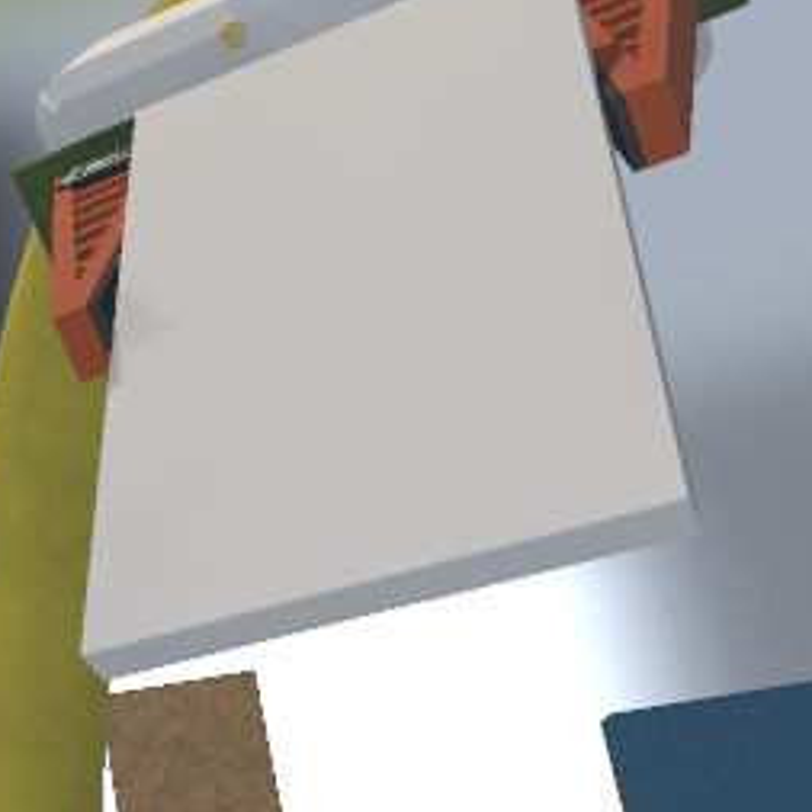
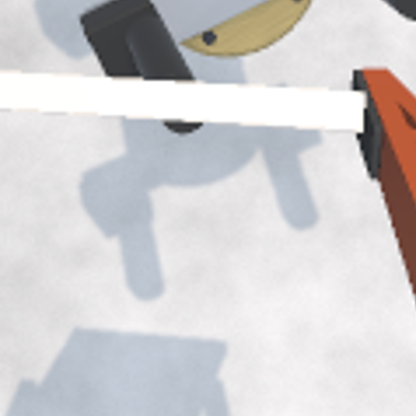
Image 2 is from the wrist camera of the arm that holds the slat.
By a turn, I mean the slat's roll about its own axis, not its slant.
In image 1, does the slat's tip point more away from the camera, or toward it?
toward

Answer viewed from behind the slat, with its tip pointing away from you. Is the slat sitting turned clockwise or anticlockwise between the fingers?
clockwise

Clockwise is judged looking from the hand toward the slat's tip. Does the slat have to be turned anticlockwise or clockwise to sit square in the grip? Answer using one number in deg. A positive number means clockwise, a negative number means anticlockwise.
-3.2

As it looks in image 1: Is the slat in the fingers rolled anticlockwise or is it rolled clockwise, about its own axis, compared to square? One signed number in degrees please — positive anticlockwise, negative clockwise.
3.2
